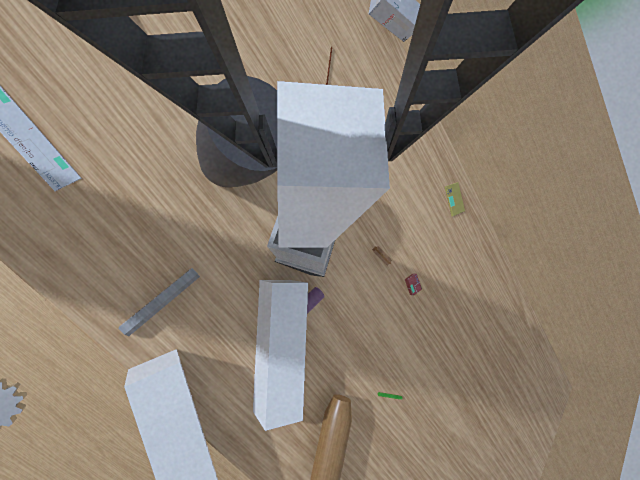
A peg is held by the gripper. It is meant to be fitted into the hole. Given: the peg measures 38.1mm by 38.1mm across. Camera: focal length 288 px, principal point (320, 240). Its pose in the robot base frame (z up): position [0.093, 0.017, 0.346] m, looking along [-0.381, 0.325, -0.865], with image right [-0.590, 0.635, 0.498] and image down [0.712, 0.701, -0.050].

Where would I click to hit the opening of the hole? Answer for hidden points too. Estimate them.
(304, 227)
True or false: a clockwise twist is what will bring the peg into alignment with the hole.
True
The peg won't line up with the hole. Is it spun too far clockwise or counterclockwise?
It's spun 19° too far counterclockwise.
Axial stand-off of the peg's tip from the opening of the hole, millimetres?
Can't tell exactly at this size: roughly 0 to 25 mm. A closer look would settle it.
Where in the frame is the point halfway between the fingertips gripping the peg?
(328, 157)
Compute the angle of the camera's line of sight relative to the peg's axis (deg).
14°
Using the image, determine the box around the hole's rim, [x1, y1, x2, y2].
[272, 198, 335, 257]
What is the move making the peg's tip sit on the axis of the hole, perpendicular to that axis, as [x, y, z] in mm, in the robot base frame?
[-1.3, -0.5, 0.1]
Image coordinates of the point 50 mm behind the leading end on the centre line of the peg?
(309, 205)
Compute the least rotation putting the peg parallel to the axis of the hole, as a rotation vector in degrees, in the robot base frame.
[8, 3, 0]
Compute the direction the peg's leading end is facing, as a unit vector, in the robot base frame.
[-0.17, 0.35, -0.92]
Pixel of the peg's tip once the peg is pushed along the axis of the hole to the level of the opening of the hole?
(303, 228)
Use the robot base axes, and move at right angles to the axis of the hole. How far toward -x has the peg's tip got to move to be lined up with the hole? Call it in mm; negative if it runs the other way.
1
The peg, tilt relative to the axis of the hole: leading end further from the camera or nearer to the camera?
further
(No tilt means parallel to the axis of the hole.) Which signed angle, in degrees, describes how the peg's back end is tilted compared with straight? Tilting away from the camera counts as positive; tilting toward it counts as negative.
-5°
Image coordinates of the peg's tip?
(302, 223)
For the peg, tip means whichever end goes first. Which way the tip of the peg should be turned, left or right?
It should be turned to the right.
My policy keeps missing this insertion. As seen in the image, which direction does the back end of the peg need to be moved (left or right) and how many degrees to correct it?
Left, 7 degrees
